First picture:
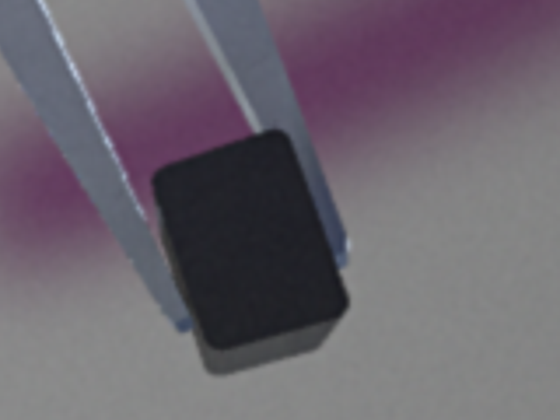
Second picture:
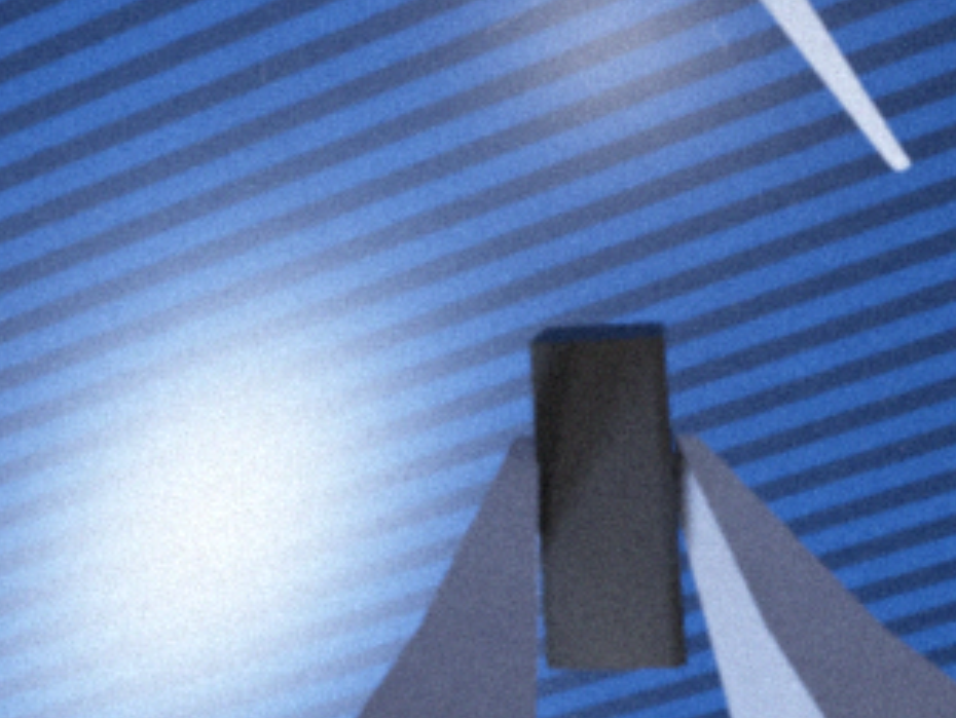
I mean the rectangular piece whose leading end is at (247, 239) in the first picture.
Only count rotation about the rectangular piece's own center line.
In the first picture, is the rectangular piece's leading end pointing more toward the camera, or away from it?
toward

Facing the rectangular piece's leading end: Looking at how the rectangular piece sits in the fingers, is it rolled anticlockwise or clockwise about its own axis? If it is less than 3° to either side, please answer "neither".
clockwise

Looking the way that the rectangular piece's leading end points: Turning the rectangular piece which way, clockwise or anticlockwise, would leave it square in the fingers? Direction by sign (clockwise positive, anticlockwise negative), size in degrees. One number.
6

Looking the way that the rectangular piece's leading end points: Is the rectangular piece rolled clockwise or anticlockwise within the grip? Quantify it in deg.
6° anticlockwise
